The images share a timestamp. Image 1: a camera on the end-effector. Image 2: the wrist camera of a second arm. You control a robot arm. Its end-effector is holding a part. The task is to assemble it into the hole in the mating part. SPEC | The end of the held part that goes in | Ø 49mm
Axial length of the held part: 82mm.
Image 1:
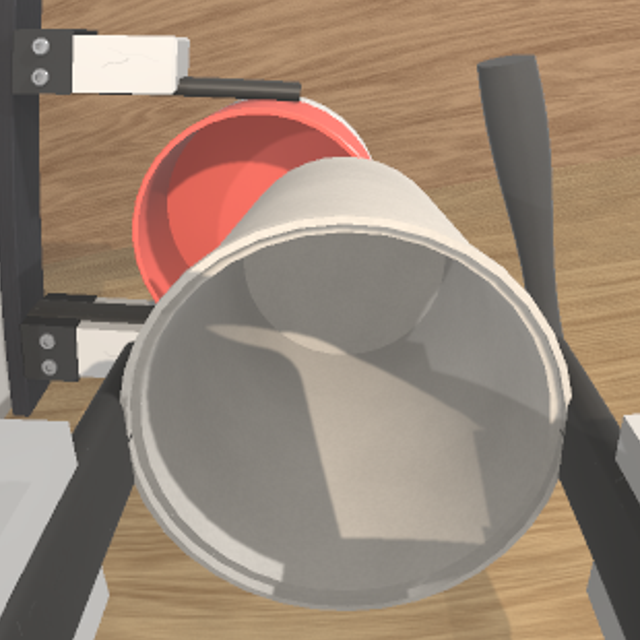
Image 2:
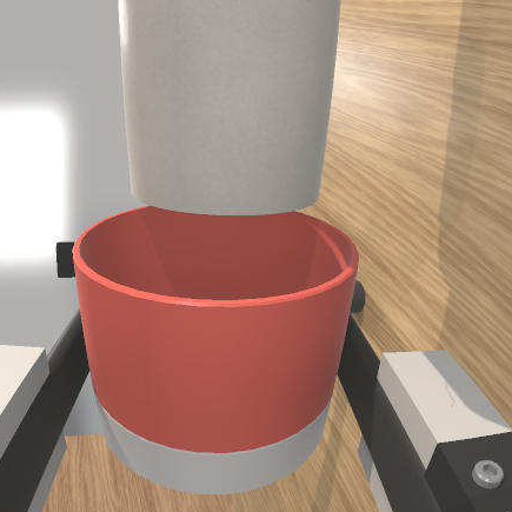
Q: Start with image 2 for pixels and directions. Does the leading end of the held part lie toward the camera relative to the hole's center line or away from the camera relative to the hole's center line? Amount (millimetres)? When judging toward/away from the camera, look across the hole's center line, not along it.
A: away, 20.9 mm

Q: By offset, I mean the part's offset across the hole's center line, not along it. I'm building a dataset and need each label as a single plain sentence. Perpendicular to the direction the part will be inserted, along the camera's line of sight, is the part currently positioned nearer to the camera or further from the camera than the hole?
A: It is positioned further from the camera.

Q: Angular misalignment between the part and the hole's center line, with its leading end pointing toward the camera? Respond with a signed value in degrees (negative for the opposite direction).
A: 0.0
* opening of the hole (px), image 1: (258, 238)
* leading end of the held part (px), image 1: (344, 260)
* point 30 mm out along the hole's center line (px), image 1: (242, 277)
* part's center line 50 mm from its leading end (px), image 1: (345, 345)
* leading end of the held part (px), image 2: (225, 188)
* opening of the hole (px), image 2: (216, 236)
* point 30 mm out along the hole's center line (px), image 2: (219, 98)
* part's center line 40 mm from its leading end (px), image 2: (228, 36)
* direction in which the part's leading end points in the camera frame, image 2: [-0.02, 0.90, 0.43]
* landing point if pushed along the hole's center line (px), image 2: (224, 210)
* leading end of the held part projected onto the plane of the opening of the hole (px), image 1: (344, 253)
